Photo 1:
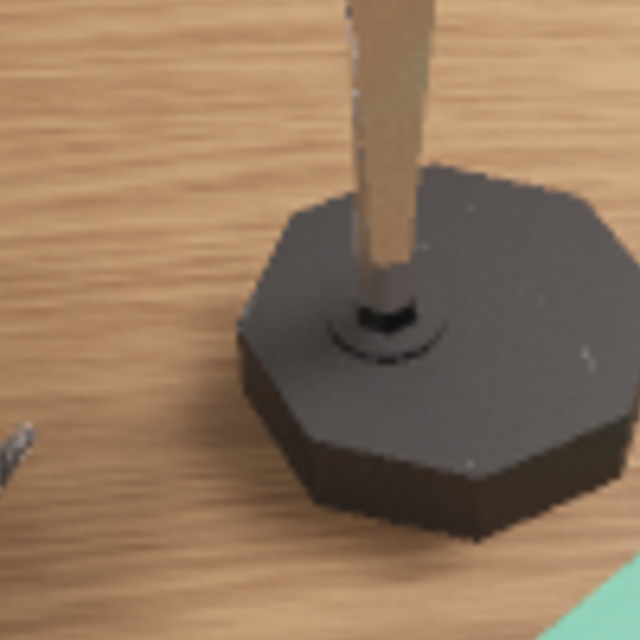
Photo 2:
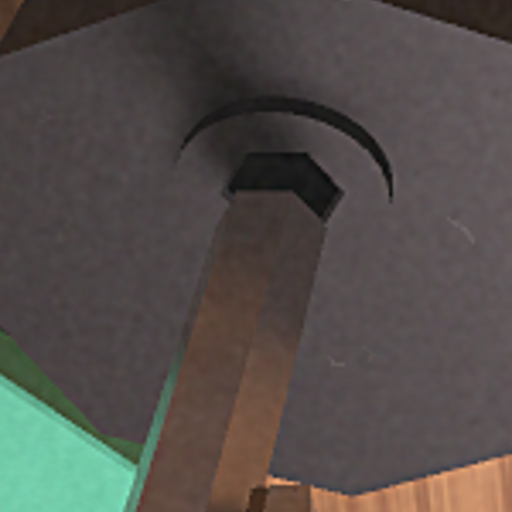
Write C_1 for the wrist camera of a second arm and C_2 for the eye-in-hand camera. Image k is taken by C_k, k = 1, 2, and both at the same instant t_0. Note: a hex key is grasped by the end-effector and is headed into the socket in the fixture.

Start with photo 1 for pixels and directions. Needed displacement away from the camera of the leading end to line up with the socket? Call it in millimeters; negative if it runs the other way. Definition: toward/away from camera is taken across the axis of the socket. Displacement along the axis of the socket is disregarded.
+0.1

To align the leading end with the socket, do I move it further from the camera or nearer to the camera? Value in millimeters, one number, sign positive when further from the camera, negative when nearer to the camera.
+0.1

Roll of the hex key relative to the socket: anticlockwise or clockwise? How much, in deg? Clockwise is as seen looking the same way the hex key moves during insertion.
0°

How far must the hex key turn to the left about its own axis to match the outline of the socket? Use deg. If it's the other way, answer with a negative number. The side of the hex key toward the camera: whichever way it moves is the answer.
0

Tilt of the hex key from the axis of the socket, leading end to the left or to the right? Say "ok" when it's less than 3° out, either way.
ok
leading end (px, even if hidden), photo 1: (385, 294)
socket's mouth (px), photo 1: (386, 310)
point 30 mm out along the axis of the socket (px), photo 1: (384, 175)
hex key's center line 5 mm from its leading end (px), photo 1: (385, 273)
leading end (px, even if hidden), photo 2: (272, 222)
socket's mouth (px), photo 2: (282, 192)
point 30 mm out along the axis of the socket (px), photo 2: (201, 475)
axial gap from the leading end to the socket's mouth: 3.8 mm
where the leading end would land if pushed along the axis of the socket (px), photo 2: (281, 191)
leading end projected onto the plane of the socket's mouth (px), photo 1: (385, 311)
